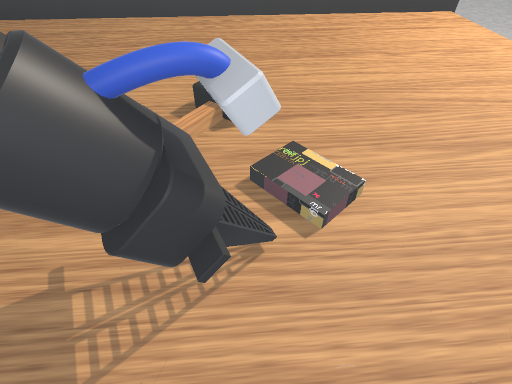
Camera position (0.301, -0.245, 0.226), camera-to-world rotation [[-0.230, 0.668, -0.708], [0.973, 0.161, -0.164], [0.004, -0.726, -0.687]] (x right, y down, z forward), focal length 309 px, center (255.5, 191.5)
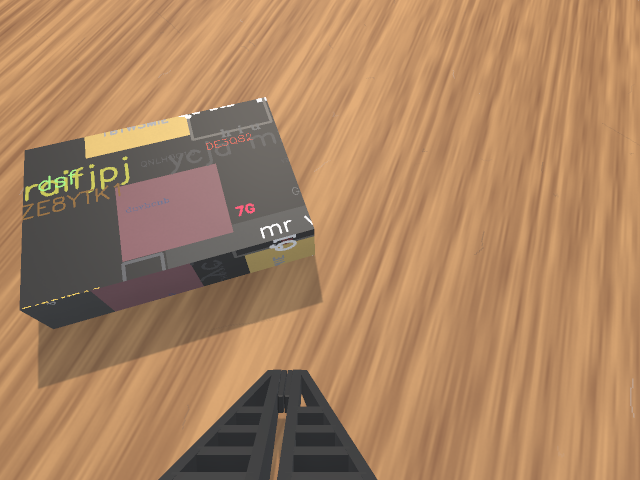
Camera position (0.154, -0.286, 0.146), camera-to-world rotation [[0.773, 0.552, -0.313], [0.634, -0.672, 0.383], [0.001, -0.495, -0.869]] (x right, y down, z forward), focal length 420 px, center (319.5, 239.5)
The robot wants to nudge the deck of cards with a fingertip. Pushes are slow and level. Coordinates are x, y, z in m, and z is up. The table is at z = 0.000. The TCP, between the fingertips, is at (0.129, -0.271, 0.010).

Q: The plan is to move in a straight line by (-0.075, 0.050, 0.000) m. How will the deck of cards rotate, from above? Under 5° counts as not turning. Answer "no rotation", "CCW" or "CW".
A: CCW
